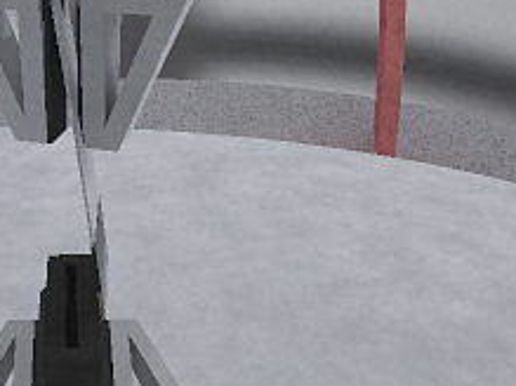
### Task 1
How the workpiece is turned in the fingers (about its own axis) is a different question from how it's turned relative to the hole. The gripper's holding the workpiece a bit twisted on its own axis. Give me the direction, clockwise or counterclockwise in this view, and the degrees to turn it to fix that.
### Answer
Clockwise, 15°
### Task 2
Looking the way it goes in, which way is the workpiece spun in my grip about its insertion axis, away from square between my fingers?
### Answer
Counterclockwise
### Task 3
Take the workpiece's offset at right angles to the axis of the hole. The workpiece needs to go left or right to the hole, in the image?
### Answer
Left
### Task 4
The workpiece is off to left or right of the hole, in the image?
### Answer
Right
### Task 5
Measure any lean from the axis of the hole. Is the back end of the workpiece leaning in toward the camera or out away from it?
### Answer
away
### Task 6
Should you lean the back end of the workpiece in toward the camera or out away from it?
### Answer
toward
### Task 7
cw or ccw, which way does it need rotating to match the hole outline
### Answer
ccw
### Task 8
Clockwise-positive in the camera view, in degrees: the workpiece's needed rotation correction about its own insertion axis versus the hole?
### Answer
-4°
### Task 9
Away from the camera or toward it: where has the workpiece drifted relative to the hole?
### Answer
Away from it
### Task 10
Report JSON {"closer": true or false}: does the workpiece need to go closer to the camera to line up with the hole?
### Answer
{"closer": true}
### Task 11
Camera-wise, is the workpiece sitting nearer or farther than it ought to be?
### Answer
farther
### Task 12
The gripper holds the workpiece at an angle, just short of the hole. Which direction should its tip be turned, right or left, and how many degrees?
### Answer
Left, 8 degrees
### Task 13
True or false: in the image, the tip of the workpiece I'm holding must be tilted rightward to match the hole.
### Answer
False
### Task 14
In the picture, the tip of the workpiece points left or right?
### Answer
right
